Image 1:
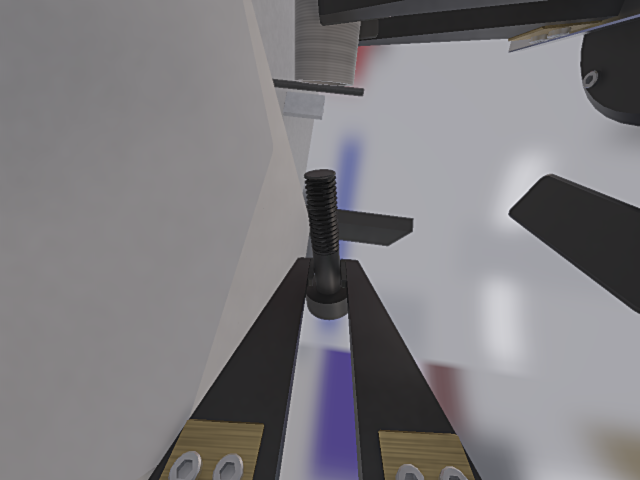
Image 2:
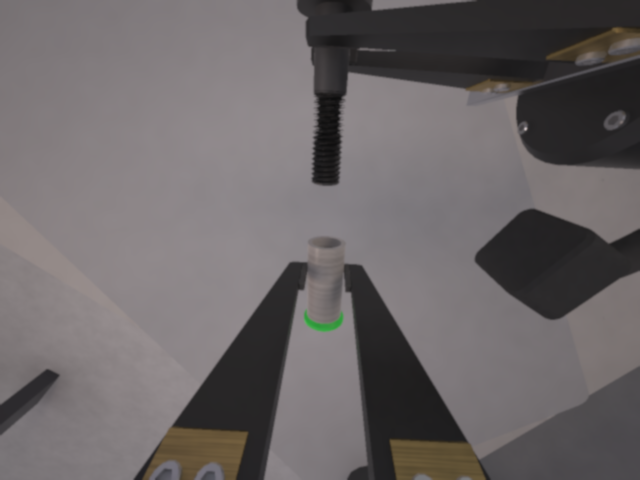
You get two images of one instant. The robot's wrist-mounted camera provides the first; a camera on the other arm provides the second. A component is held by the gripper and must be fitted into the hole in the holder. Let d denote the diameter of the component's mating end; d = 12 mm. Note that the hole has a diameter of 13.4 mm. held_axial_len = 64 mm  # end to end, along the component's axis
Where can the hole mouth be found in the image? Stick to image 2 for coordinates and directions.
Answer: [326, 242]

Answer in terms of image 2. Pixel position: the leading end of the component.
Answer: [325, 182]

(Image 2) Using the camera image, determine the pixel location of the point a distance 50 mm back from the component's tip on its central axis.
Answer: [333, 22]

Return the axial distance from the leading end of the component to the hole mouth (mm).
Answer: 27 mm

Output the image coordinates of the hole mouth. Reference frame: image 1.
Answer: [324, 83]

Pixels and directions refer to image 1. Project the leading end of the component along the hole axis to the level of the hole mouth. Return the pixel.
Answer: [325, 83]

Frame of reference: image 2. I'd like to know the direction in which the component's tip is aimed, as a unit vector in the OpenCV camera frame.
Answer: [-0.05, 0.88, 0.47]

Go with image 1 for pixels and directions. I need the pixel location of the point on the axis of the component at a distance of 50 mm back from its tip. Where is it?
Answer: [328, 281]

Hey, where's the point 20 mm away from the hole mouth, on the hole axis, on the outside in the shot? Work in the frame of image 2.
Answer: [328, 198]

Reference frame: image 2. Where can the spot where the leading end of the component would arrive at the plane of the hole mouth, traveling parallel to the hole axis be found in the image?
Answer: [323, 242]

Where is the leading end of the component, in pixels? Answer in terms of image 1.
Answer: [319, 172]

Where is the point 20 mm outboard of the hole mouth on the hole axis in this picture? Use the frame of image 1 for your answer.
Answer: [319, 154]

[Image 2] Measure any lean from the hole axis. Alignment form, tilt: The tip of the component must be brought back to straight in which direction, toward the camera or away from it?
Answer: The tip must be brought back 8° toward the camera.

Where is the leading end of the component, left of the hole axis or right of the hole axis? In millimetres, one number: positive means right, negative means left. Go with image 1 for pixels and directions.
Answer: 0
